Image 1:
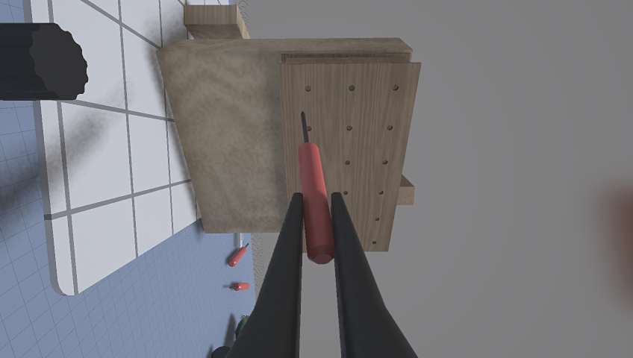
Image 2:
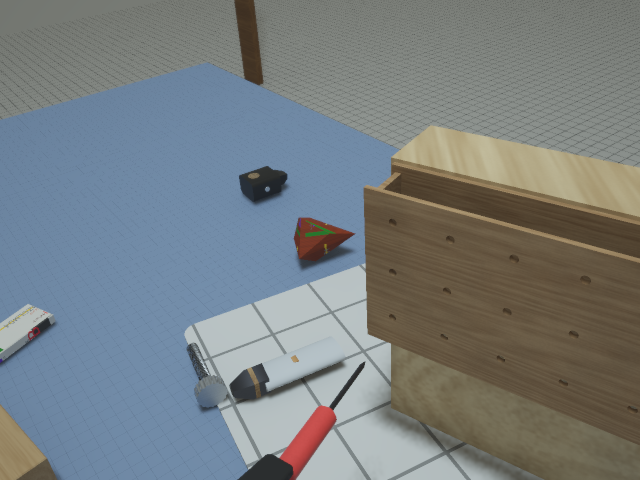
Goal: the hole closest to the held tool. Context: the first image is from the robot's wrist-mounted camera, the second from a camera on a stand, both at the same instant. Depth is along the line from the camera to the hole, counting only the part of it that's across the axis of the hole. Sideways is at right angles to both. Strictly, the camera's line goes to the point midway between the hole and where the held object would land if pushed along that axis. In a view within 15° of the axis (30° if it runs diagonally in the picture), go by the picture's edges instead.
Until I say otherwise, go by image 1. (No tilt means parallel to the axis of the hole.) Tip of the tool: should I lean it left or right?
Right.
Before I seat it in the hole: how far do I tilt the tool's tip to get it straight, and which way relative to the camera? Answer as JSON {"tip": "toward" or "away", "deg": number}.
{"tip": "away", "deg": 6}
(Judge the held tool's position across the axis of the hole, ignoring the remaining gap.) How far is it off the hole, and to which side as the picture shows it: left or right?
2.6 mm to the left
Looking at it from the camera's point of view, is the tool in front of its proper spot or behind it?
behind
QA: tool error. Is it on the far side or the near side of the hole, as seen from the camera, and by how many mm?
Far side, 2.8 mm
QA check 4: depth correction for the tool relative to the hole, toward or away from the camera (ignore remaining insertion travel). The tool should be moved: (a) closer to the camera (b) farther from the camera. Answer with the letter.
a
